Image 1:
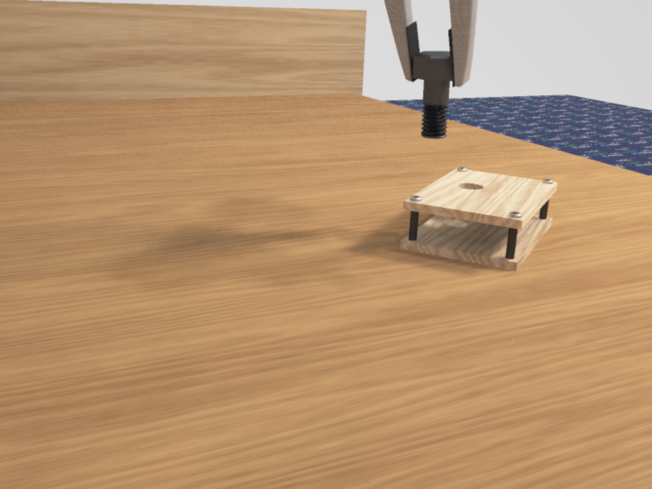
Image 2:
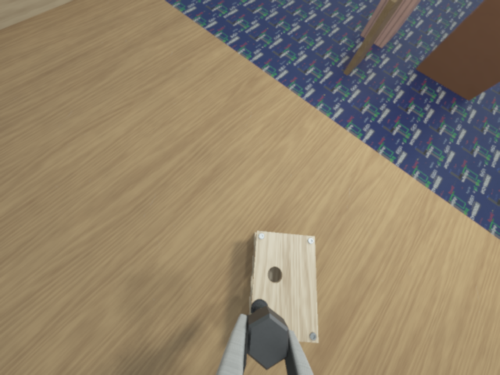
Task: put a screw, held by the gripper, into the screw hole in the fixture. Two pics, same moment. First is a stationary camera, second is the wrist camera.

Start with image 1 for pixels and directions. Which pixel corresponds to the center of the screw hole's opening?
(470, 186)
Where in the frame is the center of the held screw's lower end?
(433, 136)
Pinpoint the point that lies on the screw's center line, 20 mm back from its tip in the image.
(435, 103)
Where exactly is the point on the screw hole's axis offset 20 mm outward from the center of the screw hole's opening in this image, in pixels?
(473, 155)
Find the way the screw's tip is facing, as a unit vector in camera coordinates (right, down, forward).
[0.00, 0.93, 0.36]
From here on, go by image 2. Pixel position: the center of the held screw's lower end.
(259, 308)
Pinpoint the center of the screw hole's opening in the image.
(275, 274)
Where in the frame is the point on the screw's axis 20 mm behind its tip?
(262, 319)
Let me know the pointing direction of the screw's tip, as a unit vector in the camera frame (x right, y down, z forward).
[-0.06, 0.28, 0.96]
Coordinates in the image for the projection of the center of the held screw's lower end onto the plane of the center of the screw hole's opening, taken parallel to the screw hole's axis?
(255, 297)
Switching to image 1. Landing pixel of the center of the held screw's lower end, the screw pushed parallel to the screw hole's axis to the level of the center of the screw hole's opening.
(429, 189)
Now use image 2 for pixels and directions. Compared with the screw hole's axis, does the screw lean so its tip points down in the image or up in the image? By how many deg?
2.8° up
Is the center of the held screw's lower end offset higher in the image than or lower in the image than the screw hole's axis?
Lower
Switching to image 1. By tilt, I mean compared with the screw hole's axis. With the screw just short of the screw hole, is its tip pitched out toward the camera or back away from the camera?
Back away from the camera
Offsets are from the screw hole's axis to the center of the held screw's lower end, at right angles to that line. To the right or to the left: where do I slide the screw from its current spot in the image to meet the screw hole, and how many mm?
To the right, 25.6 mm
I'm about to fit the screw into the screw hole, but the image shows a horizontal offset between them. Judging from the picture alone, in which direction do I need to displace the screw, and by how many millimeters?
Right, 25.6 mm.
